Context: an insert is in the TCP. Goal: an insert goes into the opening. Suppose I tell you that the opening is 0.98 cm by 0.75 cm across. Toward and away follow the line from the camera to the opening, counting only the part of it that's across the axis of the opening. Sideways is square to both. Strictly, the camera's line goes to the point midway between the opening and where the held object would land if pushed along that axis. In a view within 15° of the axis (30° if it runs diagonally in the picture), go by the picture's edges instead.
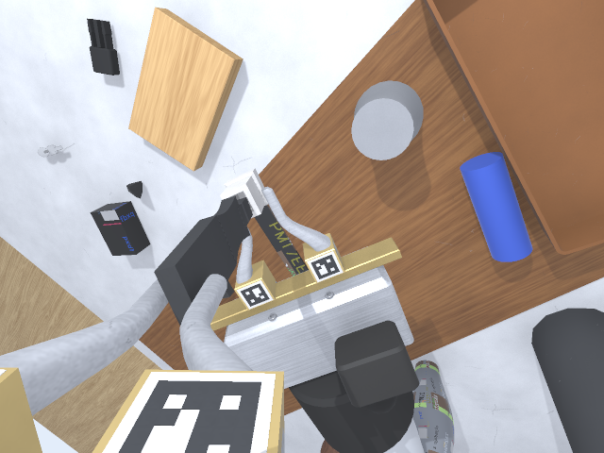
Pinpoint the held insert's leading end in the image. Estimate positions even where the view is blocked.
(243,207)

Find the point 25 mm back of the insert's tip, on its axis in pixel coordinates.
(232,223)

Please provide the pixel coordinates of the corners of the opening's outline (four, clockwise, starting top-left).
(228,198), (243,191), (253,211), (238,217)

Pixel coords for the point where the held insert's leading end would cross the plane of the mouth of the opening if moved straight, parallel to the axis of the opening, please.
(243,207)

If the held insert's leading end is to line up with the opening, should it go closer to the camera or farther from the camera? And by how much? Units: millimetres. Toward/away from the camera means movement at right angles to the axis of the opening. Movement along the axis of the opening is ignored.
0.5 mm closer

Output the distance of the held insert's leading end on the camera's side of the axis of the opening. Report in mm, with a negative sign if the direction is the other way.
-0.5

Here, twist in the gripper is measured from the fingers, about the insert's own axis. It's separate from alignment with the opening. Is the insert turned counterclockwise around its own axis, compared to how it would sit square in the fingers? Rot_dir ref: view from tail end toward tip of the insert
yes

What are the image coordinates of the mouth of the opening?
(240,204)

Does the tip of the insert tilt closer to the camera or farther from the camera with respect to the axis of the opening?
farther

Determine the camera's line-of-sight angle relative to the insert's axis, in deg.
17

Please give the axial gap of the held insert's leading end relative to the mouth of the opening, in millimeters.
0.4

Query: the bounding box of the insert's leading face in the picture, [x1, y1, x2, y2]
[234, 197, 252, 217]

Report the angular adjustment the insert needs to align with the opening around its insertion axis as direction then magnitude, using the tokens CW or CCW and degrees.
CCW 7

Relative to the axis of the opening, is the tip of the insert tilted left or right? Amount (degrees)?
2° right

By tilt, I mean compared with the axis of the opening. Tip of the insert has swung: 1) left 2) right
2

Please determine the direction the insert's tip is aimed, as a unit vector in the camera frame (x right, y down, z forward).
[0.01, -0.30, 0.95]

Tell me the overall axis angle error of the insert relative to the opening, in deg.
3
